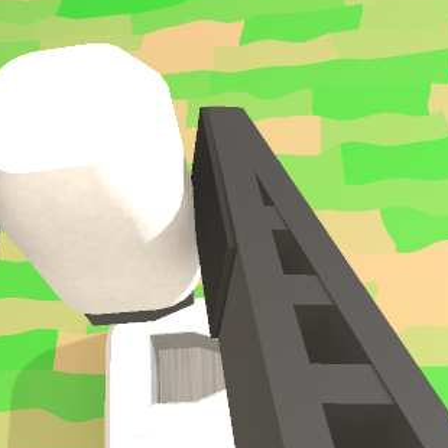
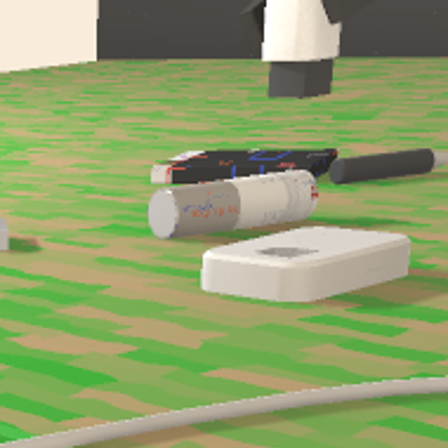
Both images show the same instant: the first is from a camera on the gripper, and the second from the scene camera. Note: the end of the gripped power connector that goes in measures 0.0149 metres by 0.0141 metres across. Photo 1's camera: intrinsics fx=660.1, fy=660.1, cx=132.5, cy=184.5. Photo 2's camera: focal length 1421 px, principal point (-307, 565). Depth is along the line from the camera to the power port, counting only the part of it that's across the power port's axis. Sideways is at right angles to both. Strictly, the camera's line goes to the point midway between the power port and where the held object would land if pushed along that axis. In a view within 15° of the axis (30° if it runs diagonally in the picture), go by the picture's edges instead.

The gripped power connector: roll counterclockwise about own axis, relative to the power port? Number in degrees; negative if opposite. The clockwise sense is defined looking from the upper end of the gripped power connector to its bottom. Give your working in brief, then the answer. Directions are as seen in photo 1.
Across its bottom, its midline runs from (94, 281) to (192, 272)
Matched to the power port, that would run from (94, 281) to (192, 272)
So it's rolled about 0°
Final answer: 0
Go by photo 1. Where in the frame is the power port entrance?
(187, 366)
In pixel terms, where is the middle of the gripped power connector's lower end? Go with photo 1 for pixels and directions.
(143, 277)
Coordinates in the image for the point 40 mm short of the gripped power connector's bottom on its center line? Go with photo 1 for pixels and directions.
(67, 123)
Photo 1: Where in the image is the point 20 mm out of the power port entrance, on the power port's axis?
(173, 338)
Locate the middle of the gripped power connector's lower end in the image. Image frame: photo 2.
(296, 96)
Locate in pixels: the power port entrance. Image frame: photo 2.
(284, 251)
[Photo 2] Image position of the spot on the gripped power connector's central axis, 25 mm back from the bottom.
(303, 14)
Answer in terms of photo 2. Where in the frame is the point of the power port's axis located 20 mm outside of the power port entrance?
(289, 191)
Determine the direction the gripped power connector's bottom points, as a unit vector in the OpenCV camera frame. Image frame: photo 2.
[0.08, 0.93, 0.37]
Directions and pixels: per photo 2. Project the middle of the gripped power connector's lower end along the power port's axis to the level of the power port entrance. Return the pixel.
(285, 251)
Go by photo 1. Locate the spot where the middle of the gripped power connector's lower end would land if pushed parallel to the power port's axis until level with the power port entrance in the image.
(187, 366)
